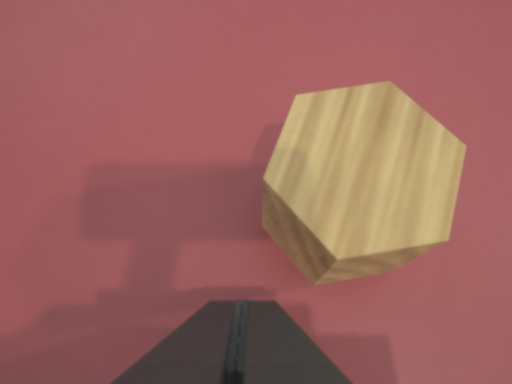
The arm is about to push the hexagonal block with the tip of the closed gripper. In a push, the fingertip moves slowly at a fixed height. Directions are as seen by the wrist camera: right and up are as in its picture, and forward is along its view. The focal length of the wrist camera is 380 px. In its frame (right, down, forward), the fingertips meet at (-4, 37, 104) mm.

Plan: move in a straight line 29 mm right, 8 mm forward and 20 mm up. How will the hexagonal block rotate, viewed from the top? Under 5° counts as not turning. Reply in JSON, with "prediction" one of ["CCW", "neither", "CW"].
{"prediction": "CCW"}
